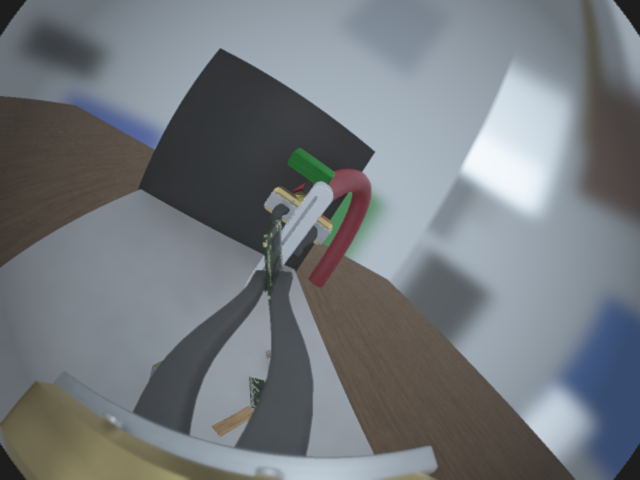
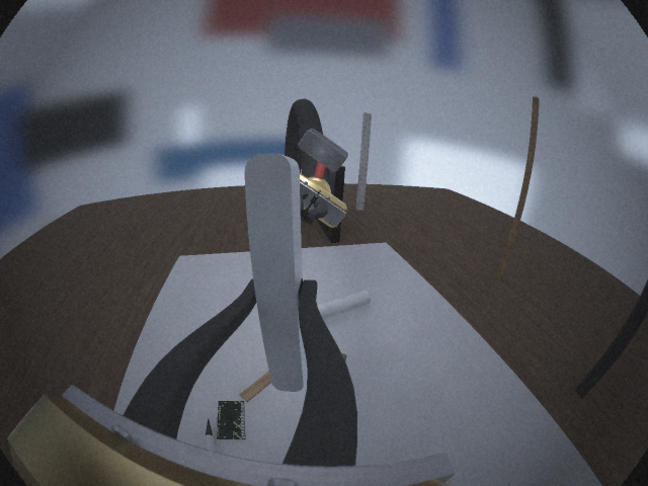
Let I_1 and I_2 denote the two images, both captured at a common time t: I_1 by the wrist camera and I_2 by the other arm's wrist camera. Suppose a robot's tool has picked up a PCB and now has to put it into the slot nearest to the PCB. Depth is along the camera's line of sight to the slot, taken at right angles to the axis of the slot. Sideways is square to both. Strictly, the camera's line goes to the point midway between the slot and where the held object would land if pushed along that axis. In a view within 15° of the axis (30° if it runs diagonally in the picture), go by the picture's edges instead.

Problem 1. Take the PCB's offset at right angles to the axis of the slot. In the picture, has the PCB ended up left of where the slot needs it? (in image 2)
Yes

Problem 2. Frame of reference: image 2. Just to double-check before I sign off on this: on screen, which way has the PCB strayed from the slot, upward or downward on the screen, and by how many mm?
Downward, 7 mm

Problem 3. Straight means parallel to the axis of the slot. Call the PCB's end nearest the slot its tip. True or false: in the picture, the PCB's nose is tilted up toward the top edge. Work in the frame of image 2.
True

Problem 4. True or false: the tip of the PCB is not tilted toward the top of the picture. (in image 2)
False
